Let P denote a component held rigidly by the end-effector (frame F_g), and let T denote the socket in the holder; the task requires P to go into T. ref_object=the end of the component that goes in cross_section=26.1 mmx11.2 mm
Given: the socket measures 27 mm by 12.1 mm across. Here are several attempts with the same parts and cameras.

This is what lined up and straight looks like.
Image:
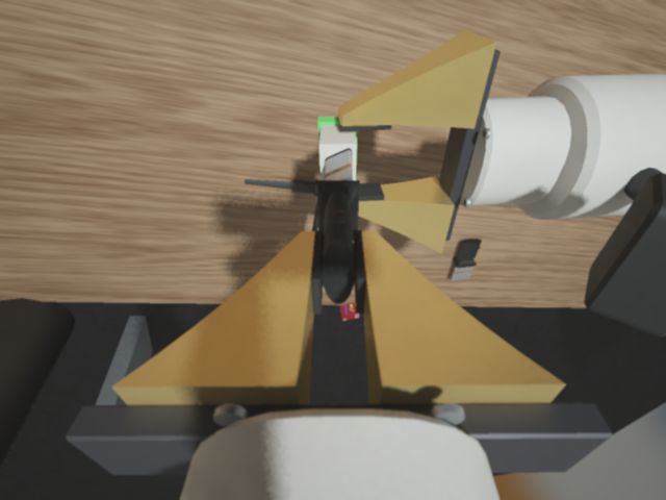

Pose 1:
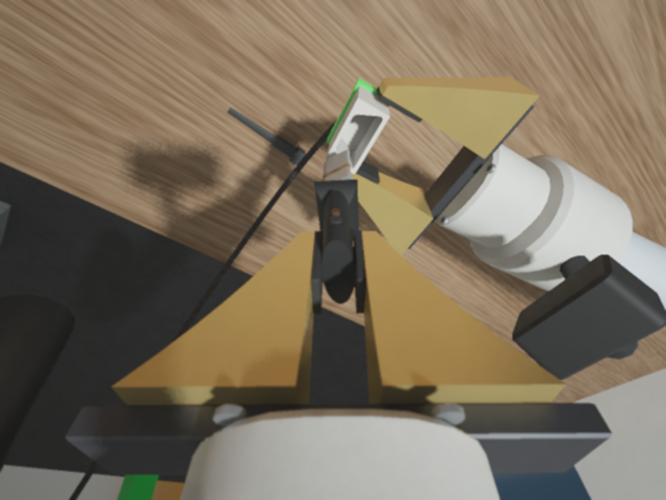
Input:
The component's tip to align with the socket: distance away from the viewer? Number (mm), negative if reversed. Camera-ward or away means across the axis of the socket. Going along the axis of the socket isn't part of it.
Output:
-14
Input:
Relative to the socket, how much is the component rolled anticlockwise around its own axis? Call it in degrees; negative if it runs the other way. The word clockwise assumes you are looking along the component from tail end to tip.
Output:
+31
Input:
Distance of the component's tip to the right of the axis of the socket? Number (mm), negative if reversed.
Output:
-6
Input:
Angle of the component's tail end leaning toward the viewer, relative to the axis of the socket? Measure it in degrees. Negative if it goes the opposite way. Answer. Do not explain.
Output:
-1
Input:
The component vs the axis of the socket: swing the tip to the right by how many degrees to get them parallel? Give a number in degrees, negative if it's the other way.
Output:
+5
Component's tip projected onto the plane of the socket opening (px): [339, 167]

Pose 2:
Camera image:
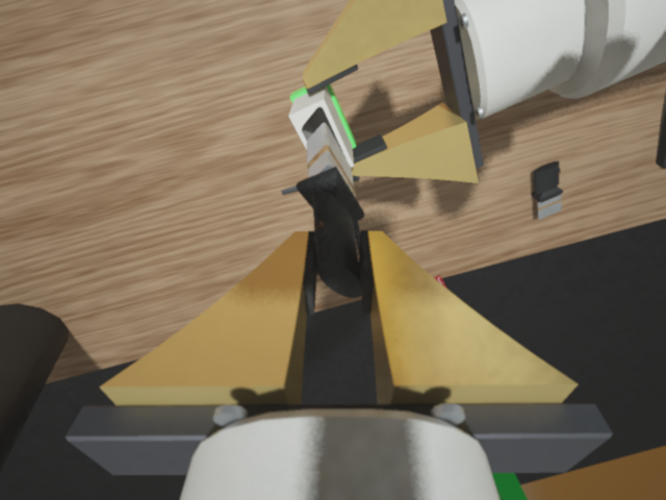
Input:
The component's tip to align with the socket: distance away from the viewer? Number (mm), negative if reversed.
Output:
-2
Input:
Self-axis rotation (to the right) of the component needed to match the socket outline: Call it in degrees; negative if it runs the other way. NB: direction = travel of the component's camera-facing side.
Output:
+1
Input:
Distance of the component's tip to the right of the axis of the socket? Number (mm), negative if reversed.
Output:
+2
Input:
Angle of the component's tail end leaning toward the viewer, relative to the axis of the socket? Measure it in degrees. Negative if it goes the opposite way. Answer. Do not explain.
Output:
-15
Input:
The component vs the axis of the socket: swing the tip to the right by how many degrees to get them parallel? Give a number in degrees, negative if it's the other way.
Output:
+6
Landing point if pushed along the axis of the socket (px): [327, 147]

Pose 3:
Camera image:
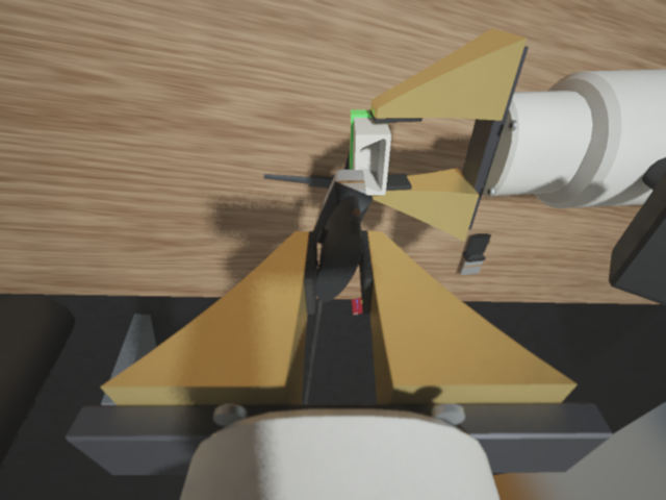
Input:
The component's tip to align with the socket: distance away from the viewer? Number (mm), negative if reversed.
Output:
-5
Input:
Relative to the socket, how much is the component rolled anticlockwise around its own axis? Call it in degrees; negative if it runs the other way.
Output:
-23
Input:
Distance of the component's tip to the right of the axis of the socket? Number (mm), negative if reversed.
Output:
-15
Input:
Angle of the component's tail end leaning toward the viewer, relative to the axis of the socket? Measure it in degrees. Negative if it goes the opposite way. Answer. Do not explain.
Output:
+8
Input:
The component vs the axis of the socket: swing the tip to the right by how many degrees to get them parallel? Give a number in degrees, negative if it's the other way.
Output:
0
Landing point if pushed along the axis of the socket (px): [340, 178]

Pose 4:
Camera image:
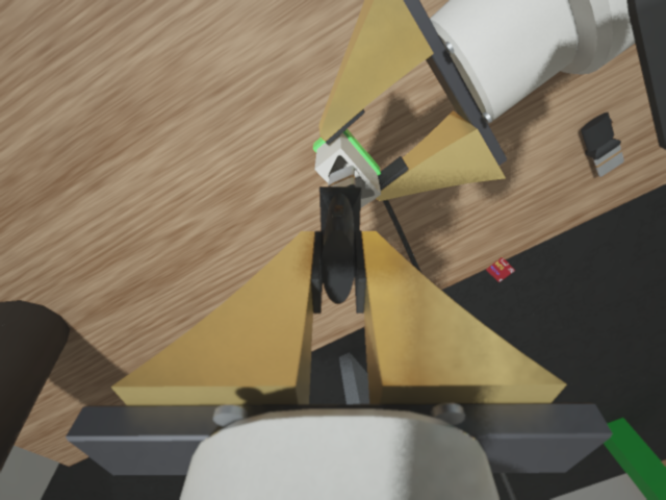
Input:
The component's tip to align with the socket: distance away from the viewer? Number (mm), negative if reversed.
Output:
-1
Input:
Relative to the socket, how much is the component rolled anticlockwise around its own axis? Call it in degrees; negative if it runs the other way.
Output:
-40
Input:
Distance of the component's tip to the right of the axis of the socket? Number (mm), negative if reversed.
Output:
-4
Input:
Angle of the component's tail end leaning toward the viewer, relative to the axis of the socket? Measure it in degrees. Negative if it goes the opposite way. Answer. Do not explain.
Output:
+9
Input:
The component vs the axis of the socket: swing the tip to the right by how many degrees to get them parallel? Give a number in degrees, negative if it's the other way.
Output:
-1
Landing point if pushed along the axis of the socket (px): [341, 184]

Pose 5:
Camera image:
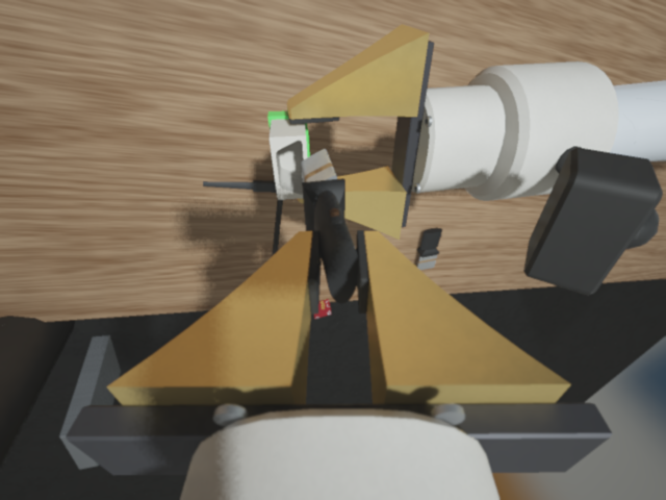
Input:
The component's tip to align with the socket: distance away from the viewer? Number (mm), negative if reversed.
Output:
-1
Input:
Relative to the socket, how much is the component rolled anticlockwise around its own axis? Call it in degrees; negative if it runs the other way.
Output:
0
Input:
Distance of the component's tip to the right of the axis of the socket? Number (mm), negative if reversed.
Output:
+10
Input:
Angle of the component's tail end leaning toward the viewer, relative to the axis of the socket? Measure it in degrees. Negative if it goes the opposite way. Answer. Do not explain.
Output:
-1
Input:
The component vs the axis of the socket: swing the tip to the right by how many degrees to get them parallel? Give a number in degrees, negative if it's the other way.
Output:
+5
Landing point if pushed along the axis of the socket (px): [313, 170]

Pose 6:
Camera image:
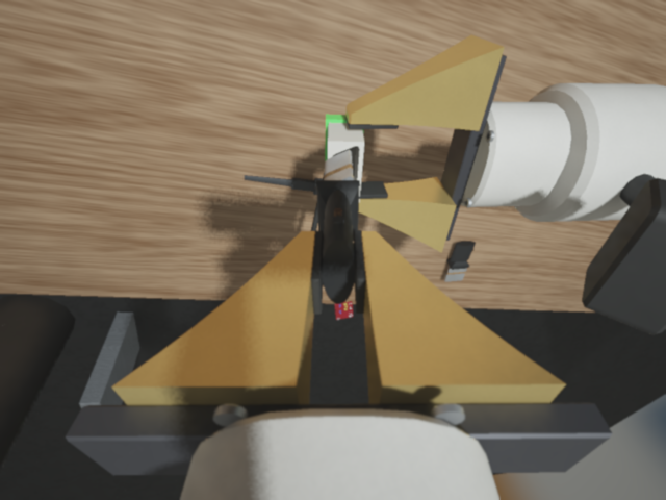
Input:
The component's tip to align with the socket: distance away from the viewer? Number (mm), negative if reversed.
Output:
0
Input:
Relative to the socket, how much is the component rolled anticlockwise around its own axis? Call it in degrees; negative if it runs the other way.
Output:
+2
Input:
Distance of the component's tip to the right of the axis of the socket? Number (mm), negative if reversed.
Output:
-3
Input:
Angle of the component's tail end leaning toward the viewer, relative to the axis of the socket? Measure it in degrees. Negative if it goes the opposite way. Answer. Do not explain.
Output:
0
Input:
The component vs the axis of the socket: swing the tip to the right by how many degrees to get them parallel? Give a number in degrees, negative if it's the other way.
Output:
0
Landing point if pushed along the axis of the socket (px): [338, 174]

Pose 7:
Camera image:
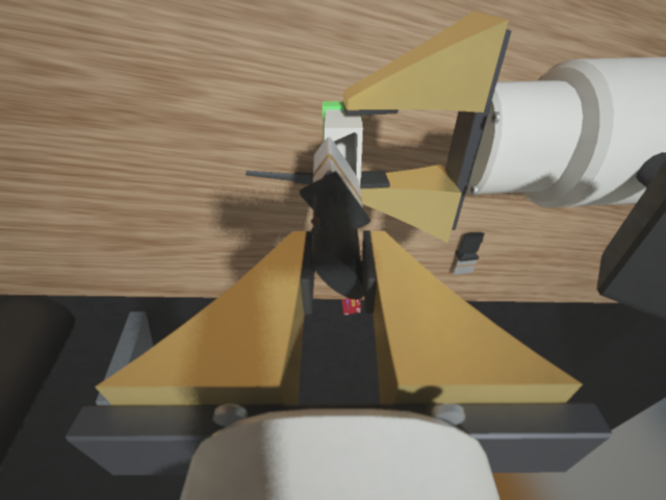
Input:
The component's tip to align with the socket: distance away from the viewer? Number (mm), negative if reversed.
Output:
0
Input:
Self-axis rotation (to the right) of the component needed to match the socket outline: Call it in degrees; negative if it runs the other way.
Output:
+30
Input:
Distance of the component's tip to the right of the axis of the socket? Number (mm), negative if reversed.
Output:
-4
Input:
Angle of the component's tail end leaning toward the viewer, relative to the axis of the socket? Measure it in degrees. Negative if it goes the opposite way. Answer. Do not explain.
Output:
-7
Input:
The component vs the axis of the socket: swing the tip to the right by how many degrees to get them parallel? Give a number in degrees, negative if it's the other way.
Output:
+2
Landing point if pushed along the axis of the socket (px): [334, 163]
